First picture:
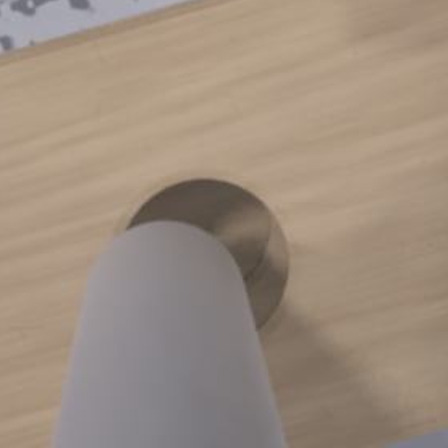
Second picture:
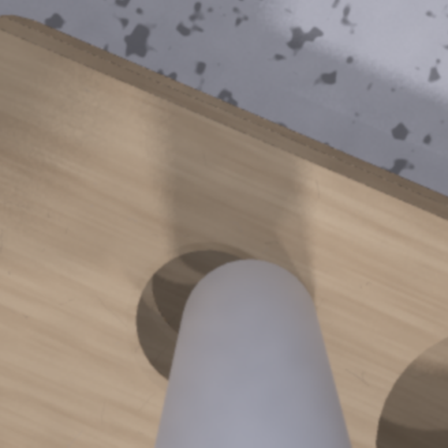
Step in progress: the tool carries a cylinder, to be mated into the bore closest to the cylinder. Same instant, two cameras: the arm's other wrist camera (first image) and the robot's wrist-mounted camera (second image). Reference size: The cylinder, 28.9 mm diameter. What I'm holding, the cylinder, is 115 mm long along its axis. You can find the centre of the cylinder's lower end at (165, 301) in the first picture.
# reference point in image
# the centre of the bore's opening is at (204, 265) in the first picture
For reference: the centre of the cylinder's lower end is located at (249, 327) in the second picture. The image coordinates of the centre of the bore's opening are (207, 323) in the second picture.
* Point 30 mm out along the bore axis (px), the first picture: (217, 331)
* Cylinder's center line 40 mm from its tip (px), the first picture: (167, 413)
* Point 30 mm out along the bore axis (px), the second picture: (196, 387)
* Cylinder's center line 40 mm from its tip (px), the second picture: (252, 422)
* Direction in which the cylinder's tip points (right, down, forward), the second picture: [0.00, -0.02, 1.00]
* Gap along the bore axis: 0.0019 m
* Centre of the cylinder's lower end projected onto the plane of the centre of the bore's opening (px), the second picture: (249, 323)
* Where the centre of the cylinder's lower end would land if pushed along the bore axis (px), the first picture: (165, 297)
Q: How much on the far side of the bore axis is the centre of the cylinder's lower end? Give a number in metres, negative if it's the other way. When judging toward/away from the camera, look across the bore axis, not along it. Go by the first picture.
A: 0.0048
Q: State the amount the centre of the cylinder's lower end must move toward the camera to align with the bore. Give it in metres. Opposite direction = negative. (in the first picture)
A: 0.0048
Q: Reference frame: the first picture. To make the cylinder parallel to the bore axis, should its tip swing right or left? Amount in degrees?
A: Left, 1°
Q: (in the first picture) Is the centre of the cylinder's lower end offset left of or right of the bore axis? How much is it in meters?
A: Left, 0.0078 m
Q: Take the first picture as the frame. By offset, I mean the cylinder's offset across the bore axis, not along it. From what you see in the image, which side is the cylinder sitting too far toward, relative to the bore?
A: The left
